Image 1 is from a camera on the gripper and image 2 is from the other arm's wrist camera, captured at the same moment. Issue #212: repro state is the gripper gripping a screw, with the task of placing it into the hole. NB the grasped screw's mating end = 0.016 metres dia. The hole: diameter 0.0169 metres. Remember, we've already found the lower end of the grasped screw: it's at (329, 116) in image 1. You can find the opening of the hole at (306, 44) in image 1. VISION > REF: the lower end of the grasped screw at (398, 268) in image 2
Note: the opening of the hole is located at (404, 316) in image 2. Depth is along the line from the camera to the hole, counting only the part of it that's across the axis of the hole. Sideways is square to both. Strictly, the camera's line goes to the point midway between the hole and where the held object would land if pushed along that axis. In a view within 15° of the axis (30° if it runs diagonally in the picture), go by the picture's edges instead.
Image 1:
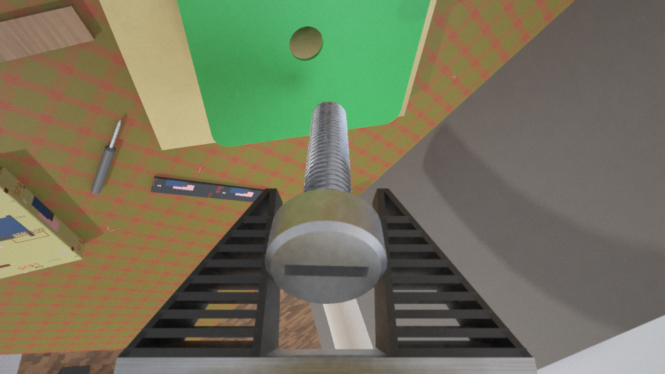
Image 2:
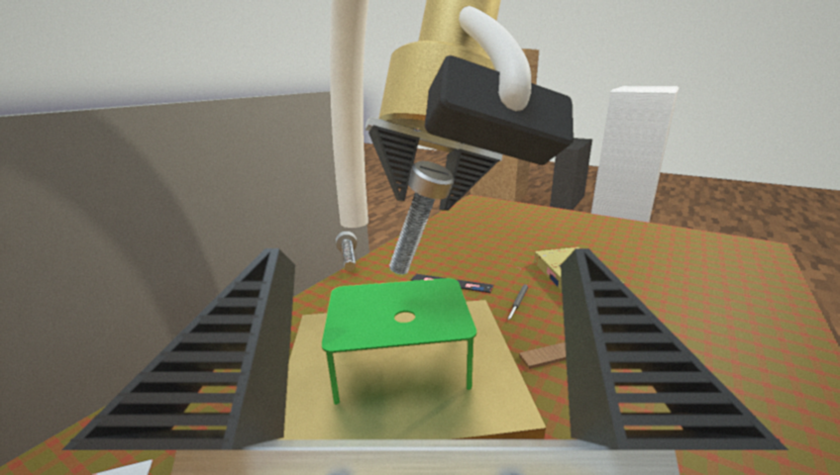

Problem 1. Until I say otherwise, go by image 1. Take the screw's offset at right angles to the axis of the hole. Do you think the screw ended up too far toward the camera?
No
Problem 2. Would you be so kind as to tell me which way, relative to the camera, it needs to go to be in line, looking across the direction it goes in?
Toward the camera
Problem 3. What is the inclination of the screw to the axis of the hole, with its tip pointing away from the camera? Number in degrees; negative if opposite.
19
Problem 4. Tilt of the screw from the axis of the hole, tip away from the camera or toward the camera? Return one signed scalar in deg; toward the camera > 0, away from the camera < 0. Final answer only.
-19
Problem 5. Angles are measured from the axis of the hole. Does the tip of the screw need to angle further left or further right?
Further left
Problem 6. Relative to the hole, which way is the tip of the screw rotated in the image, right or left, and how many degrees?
Right, 11 degrees
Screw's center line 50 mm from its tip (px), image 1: (327, 179)
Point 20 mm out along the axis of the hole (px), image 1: (317, 65)
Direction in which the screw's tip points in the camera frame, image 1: [0.00, -0.59, 0.80]
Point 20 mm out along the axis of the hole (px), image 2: (403, 294)
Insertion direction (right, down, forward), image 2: [0.01, 0.91, 0.41]
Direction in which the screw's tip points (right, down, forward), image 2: [-0.32, 0.78, 0.54]
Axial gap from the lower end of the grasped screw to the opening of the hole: 33 mm
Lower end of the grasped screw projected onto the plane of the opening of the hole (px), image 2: (400, 304)
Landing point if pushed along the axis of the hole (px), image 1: (310, 77)
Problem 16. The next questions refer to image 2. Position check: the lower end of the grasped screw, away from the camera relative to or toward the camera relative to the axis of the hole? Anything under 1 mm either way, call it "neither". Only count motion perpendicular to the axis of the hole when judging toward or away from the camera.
Away
